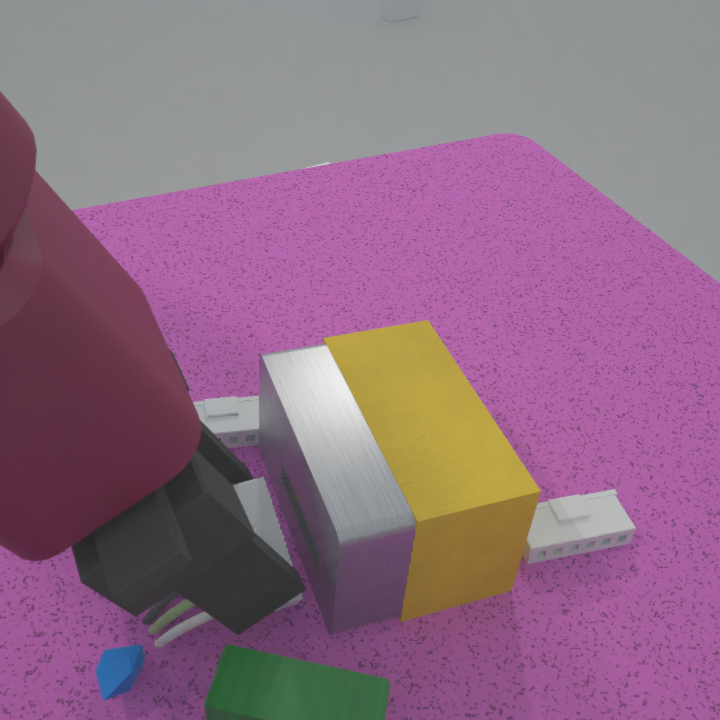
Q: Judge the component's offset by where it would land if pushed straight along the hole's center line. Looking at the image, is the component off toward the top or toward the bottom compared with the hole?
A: It's off toward the bottom of the image.

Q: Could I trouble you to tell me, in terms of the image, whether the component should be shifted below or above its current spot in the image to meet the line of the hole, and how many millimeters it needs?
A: Above, 6.1 mm

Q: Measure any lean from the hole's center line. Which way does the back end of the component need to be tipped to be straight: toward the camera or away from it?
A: The back end needs to be tipped away from the camera.

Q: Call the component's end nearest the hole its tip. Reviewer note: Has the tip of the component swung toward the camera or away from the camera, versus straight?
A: The tip has swung 4.4° away from the camera.

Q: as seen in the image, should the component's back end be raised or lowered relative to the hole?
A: it should be raised.

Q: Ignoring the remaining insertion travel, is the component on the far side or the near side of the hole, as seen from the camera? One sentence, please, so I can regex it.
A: It is on the near side.

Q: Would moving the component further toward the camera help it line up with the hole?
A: No
